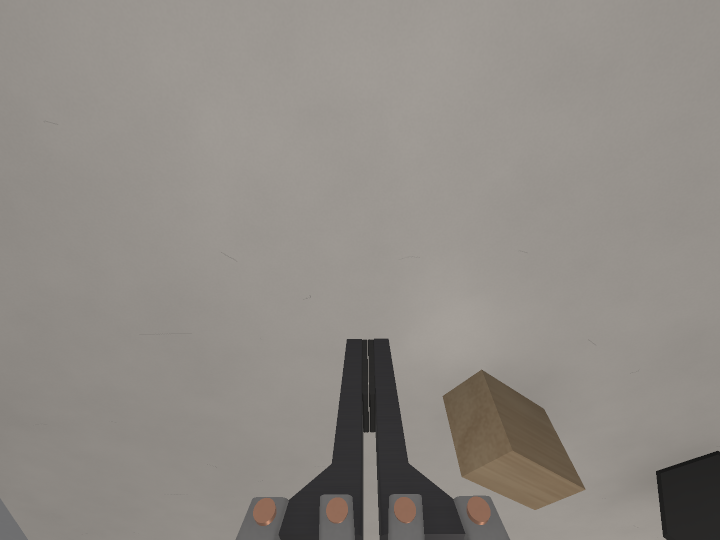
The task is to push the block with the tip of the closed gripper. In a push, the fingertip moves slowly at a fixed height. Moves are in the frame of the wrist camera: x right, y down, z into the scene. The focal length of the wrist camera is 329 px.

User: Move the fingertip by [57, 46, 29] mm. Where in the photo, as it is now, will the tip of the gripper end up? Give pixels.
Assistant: [493, 443]

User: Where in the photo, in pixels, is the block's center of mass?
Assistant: [507, 438]

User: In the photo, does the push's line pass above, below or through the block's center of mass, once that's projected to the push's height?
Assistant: Through it

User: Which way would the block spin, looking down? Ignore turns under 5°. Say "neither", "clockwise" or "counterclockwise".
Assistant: neither

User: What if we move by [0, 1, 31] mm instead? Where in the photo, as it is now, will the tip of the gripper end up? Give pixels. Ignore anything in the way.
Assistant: [366, 343]

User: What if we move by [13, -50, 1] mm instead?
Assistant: [403, 220]

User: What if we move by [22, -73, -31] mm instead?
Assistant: [455, 116]

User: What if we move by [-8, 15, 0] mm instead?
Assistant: [345, 399]
